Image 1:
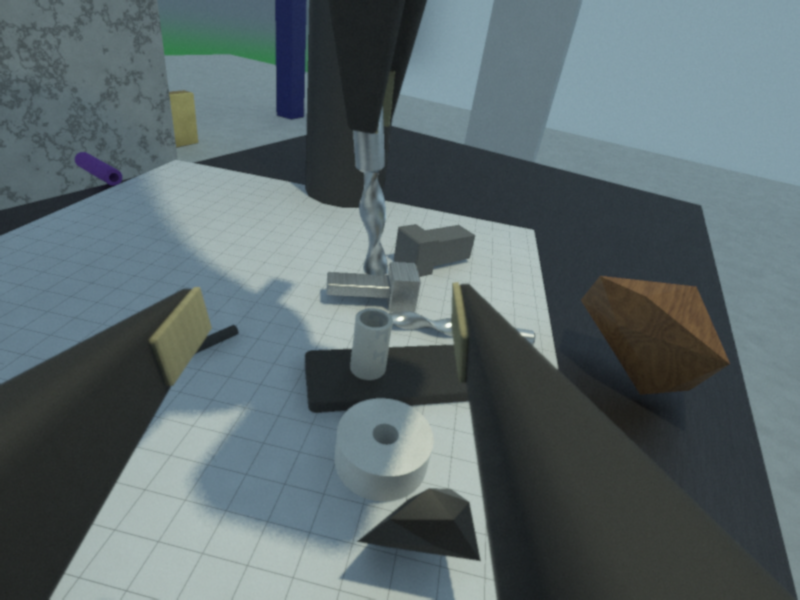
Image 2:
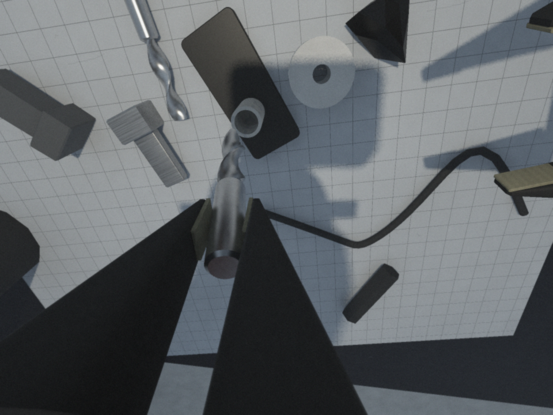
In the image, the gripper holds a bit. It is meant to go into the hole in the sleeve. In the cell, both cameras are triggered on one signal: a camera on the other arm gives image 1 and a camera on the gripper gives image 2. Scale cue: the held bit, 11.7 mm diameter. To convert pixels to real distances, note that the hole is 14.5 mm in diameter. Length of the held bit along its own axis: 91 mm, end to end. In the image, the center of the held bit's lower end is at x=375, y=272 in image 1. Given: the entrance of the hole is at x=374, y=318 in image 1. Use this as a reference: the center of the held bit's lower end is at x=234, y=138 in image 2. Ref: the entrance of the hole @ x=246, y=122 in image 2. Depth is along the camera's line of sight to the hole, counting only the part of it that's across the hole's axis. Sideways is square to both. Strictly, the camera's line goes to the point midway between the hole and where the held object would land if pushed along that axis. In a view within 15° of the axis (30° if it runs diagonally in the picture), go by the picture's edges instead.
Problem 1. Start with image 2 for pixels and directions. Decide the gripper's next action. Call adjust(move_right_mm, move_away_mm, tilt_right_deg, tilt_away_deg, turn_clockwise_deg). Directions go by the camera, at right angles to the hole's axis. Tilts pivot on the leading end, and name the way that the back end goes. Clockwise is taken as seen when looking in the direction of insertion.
adjust(1.7, -4.8, -9, -3, 0)
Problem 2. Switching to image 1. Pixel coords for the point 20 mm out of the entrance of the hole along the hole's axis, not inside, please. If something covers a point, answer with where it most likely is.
x=378, y=284
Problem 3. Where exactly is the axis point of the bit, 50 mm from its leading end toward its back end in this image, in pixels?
x=370, y=169
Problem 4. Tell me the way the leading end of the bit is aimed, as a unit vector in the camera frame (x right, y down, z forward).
[0.01, 0.80, 0.60]
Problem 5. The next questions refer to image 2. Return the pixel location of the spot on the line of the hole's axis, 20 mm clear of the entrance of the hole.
x=242, y=130
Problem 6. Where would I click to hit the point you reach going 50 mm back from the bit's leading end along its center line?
x=230, y=188
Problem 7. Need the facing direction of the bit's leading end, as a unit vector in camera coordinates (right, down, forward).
[-0.09, -0.59, 0.81]
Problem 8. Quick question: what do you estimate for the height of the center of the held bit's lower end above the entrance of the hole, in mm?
23 mm
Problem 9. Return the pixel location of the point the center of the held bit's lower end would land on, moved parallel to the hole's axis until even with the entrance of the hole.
x=240, y=127
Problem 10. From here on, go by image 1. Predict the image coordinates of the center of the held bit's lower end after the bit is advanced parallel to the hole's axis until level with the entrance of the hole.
x=370, y=312
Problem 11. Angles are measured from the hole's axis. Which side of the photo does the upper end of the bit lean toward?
The left.
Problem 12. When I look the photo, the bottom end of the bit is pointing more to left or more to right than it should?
right
